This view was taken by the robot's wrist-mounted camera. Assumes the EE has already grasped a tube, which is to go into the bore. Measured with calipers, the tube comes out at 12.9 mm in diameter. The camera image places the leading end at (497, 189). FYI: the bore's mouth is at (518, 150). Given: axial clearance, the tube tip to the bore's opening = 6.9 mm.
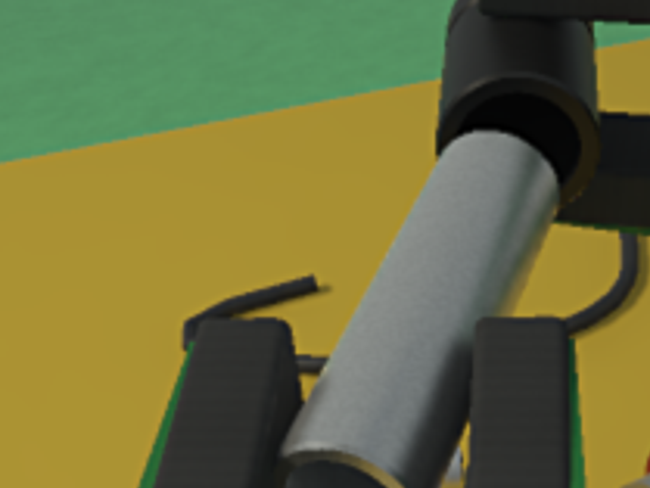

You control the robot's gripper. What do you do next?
Tilt the tube's back end 14 degrees to the right, pivoting on its leading end. Move the tube 2.0 mm to the right. Then guide it straight in.
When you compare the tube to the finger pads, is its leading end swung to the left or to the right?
right
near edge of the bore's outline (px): (520, 92)
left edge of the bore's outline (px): (454, 147)
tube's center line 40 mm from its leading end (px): (366, 458)
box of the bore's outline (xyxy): [454, 92, 581, 203]
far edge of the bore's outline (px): (516, 204)
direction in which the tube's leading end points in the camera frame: [0.25, -0.70, 0.67]
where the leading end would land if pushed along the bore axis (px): (498, 152)
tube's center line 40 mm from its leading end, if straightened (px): (485, 467)
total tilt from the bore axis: 14 degrees
